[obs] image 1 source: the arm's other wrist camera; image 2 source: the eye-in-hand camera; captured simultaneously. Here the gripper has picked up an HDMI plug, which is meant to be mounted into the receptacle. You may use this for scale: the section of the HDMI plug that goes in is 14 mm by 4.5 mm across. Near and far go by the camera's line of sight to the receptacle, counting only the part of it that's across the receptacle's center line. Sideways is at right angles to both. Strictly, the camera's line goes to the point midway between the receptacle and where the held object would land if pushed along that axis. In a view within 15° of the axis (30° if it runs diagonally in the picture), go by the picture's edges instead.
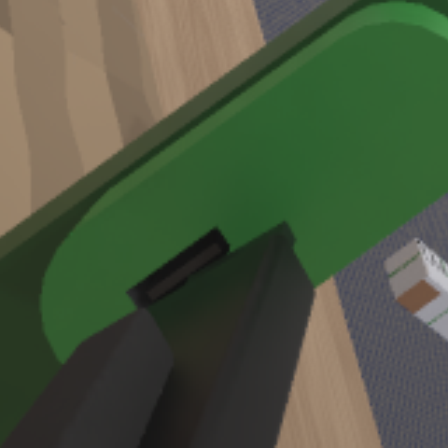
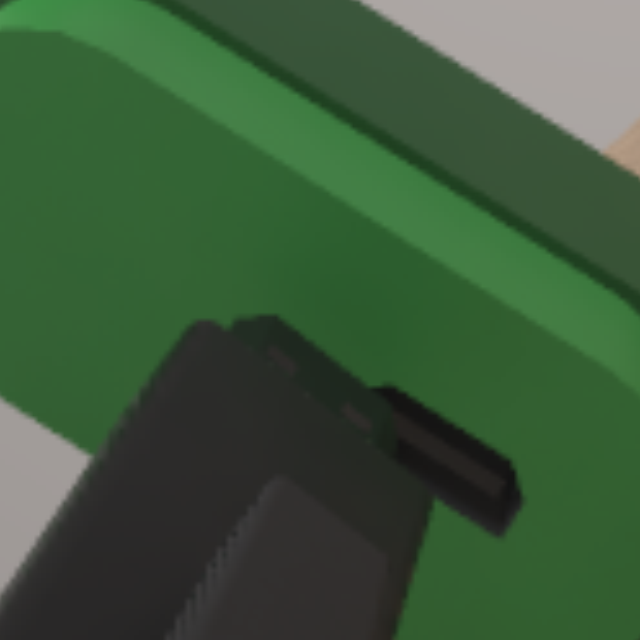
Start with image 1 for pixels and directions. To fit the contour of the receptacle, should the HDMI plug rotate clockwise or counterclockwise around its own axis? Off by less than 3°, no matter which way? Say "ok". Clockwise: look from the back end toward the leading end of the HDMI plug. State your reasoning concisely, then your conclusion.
Across its leading end, its midline runs from (237, 247) to (255, 278)
Matched to the receptacle, that would run from (236, 248) to (257, 277)
So it's rolled about 6° clockwise
Answer: Counterclockwise

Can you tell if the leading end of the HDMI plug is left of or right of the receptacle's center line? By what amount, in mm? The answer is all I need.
Right, 6.8 mm

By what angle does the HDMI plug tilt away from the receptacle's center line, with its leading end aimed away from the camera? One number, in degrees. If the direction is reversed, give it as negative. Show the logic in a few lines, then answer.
Leading end at (246, 263)
30 mm back along its center line: (177, 427)
If it were straight, that would be at (178, 430)
The difference has a component of 1.9 px closer to the camera
At about 10.87 px/mm, that's 1.9 / 10.87 = 0.2 mm
Its back end leans asin(0.2 / 30) = 0° that way
Answer: 0

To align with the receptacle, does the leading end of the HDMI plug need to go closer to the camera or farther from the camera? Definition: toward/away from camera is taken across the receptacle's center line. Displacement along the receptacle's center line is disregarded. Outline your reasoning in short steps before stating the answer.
Image 1: leading end at (246, 263), receptacle at (182, 275)
Image 2: leading end at (314, 384), receptacle at (432, 453)
Let g be the gap along the axis, d the offset away from image 1's camera, and s the offset to the right in image 1
s ≈ 6.8 mm
In image 1 it looks -4.4 mm out along the axis: 0.51 g + 0.86 d - 0.04 s = -4.4
In image 2 it looks -1.8 mm out along the axis: 0.49 g - 0.21 d - 0.85 s = -1.8
Solving: g = 4.8 mm, d = -7.7 mm
Answer: Farther
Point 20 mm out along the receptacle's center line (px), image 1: (130, 372)
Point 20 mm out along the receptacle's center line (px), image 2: (376, 638)
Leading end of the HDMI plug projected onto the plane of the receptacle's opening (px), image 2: (330, 350)
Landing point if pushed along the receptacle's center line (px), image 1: (254, 244)
